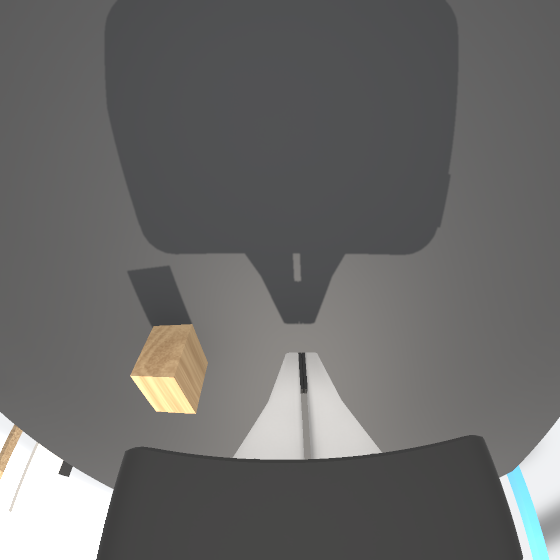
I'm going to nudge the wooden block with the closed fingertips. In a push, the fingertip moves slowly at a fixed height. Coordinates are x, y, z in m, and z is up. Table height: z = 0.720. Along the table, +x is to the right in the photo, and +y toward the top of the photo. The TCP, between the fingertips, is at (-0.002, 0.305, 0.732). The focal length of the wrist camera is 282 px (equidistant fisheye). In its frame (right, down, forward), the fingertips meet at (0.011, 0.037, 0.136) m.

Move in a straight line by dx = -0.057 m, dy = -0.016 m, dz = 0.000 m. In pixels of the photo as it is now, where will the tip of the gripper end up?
(195, 372)

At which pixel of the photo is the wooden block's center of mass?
(173, 368)

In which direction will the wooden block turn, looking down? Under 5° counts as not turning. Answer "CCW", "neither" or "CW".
CW

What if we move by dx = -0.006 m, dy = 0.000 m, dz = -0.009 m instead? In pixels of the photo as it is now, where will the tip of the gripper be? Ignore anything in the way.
(287, 342)

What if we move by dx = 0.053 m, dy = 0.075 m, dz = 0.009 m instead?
(456, 220)
